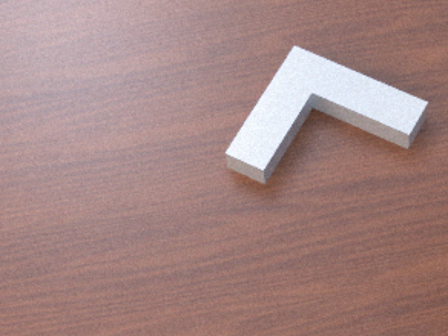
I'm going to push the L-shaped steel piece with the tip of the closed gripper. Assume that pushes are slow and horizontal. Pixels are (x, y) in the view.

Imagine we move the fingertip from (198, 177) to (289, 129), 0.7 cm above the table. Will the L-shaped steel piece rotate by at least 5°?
No
